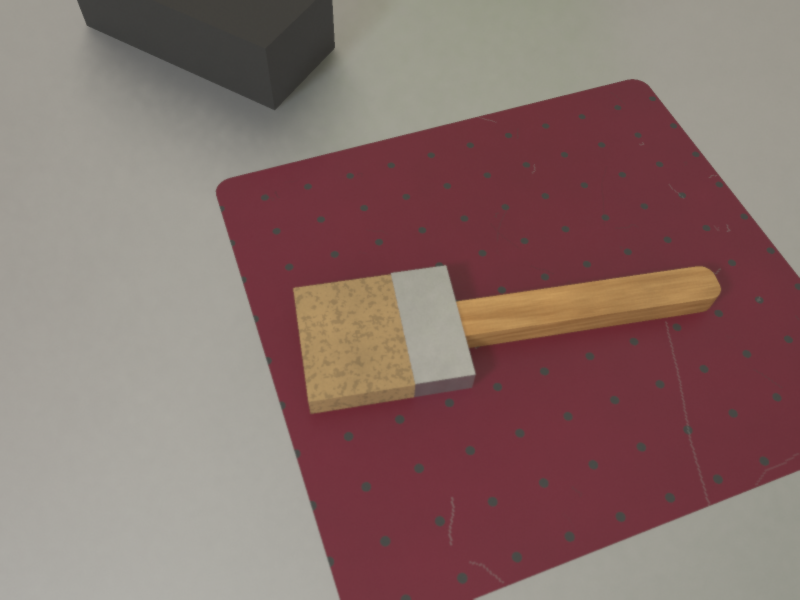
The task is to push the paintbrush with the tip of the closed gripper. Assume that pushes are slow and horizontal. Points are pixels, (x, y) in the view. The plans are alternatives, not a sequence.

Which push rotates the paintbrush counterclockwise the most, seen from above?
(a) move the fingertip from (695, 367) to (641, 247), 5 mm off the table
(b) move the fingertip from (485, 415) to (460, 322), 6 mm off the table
(a)
